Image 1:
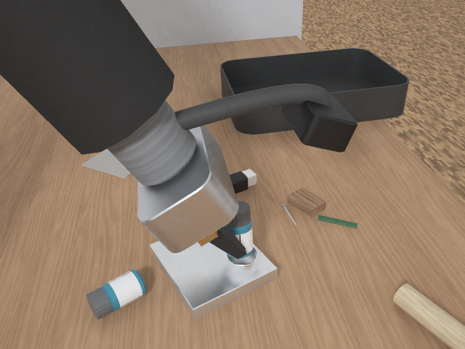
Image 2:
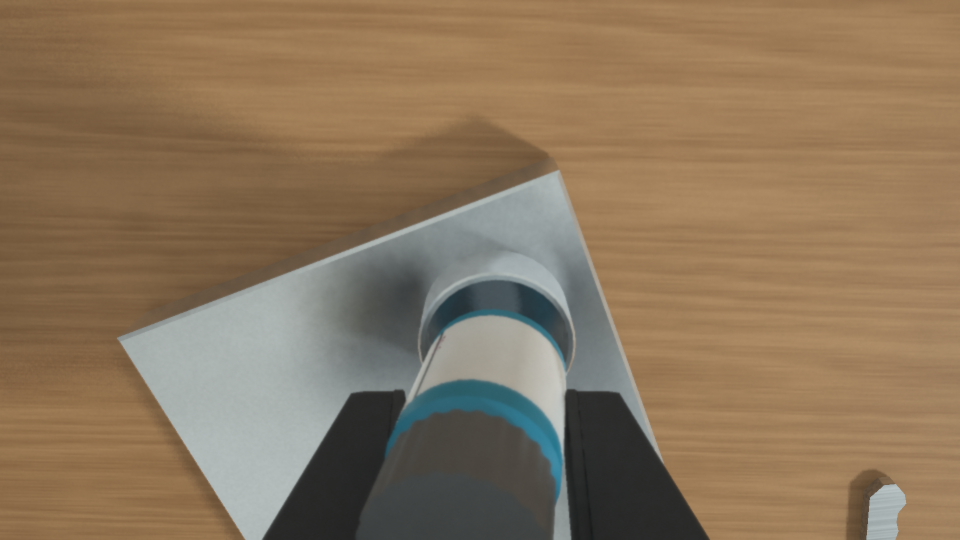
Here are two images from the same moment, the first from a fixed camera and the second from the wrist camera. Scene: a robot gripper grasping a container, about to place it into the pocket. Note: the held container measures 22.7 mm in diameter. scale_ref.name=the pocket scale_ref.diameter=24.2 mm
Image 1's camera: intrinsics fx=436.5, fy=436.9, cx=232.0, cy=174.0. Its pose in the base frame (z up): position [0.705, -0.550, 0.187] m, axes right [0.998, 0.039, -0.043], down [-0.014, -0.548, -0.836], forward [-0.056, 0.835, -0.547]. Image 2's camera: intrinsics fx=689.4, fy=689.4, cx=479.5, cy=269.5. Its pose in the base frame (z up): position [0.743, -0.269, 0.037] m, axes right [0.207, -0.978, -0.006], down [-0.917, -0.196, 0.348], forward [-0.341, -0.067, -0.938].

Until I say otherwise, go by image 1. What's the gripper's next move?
Swing the container's tail end 7° toward the viewer, pivoting on its leading end. Move the container 2.3 mm to the right. Then push it straight in.
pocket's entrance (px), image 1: x=242, y=253
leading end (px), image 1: x=239, y=251
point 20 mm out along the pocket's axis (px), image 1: x=241, y=235
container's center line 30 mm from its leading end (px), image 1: x=237, y=220
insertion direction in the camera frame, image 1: [0.04, 0.84, 0.55]
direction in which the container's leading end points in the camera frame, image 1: [0.07, 0.90, 0.43]
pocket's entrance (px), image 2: x=496, y=346
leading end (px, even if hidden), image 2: x=497, y=367
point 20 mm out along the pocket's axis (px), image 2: x=499, y=411
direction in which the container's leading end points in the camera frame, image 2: [0.14, -0.35, 0.93]
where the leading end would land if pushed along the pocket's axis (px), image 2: x=496, y=359
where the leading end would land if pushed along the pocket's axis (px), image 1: x=239, y=254
